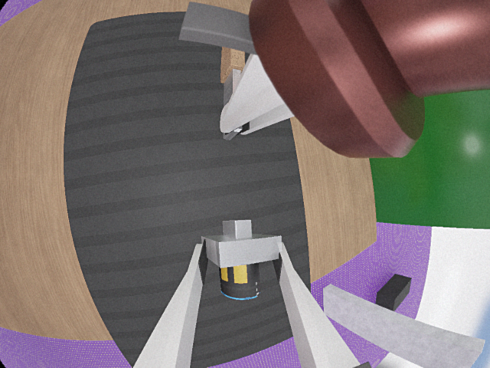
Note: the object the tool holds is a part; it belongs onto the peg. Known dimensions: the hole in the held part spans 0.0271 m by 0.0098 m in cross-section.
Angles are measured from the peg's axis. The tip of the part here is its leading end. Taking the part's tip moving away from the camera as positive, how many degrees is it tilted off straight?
5°
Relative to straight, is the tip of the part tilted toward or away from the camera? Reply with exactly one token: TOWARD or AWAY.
AWAY
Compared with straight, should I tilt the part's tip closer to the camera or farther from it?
Closer to the camera.
